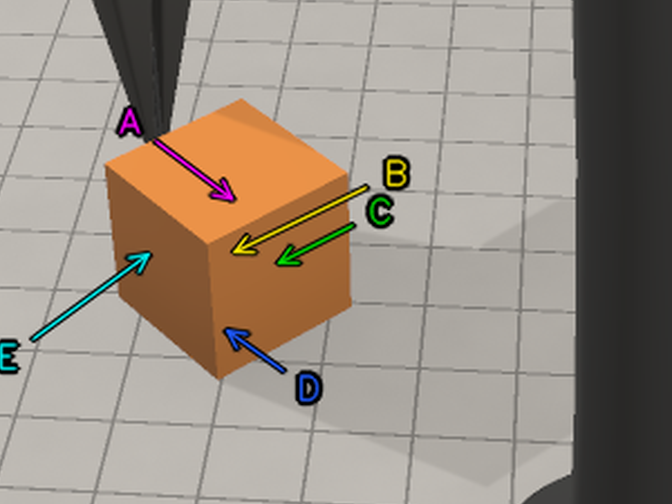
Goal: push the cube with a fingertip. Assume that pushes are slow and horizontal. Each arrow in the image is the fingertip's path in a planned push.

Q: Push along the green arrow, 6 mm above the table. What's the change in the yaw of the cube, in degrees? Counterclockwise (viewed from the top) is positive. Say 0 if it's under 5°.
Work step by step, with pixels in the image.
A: The push goes from (352, 225) to (279, 263).
In the image, it goes mostly left.
The center of mass is at (229, 236). Projected to the push's height, it's at (233, 287).
The push's line passes through the center of mass.
Pushing left, through the center of mass, slides it with almost no turn.
Answer: 0
